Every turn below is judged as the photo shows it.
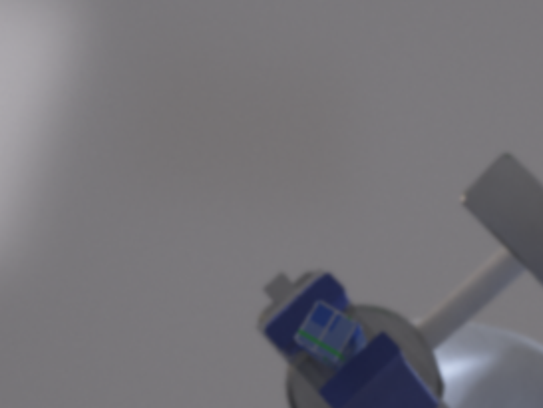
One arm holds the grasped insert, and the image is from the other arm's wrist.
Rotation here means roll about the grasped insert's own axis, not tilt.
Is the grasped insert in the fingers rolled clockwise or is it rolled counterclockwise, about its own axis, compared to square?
Counterclockwise
